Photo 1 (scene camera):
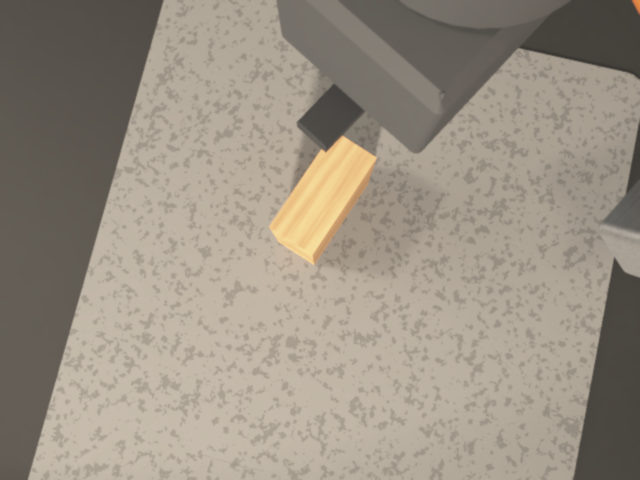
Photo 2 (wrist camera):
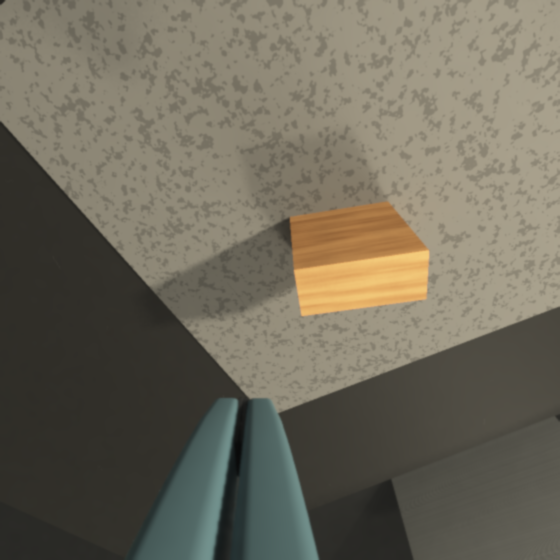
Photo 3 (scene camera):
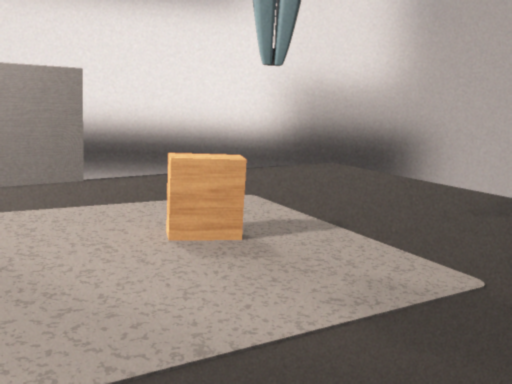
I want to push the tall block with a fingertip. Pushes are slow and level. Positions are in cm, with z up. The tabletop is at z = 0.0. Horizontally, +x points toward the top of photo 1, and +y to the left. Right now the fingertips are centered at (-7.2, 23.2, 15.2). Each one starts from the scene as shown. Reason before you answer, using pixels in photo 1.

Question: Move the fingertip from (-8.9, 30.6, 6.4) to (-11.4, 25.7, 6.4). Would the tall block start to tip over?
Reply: Center of mass: (323, 203)
Path: (260, 163) to (347, 207)
The push is 6.4 cm up, and the edge of the base is 1.4 cm past the center of mass.
Tipping takes table friction over about 0.2, and most tables have more.
Answer: Yes.

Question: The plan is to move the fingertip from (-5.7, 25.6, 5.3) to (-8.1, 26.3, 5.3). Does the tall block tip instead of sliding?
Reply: Center of mass: (323, 203)
Path: (348, 113) to (336, 154)
The push is 5.3 cm up, and the edge of the base is 3.1 cm past the center of mass.
Tipping takes table friction over about 0.6, and most tables have less.
Answer: No
